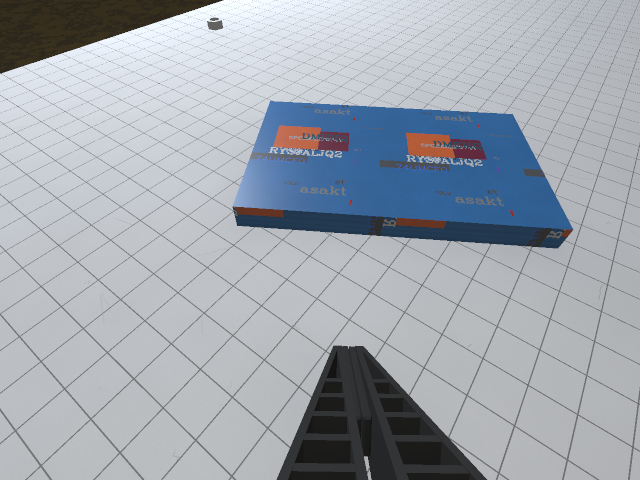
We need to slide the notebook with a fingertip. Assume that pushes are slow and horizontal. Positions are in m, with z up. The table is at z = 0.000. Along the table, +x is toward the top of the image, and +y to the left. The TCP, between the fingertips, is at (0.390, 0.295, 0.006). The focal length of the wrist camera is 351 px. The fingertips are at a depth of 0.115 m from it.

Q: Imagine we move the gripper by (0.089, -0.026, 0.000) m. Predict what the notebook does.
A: It slides along with almost no turn.

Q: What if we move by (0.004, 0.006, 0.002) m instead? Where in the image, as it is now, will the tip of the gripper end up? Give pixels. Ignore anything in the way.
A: (328, 344)

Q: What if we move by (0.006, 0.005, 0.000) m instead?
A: (333, 341)

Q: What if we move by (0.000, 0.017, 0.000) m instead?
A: (294, 359)
